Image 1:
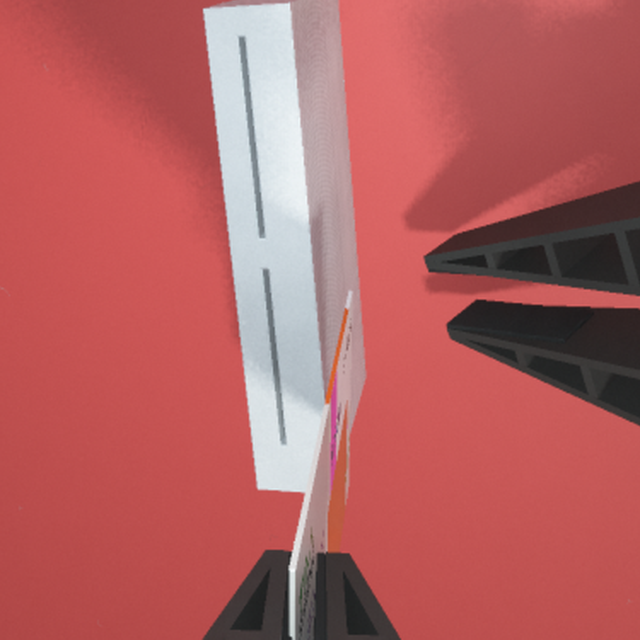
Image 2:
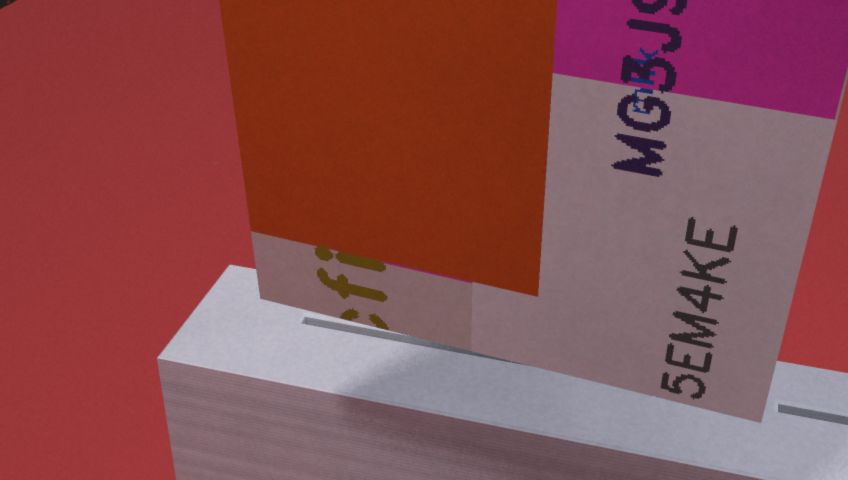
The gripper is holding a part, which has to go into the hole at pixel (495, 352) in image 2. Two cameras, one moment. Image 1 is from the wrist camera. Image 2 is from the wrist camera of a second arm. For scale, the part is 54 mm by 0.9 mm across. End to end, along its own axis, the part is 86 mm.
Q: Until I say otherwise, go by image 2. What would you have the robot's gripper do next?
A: Tilt the part's rear end 4.4° away from the viewer, pivoting on its tip. Roll it 5.1° anticlockwise, as seen from its rear end. Shift the part 25.6 mm away from the viewer. Then guide it straight in.
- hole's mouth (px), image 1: (274, 360)
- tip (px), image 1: (348, 390)
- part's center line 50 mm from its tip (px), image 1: (323, 539)
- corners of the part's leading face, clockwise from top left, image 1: (348, 295), (352, 295), (349, 478), (345, 478)
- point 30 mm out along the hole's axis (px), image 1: (242, 424)
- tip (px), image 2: (494, 355)
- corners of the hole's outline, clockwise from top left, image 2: (309, 314), (700, 386), (699, 394), (304, 321)
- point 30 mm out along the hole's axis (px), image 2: (507, 154)
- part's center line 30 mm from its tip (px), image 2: (503, 102)
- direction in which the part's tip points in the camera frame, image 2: [0.01, 0.80, 0.61]
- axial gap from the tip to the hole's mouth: 20.2 mm
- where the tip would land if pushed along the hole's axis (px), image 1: (361, 348)
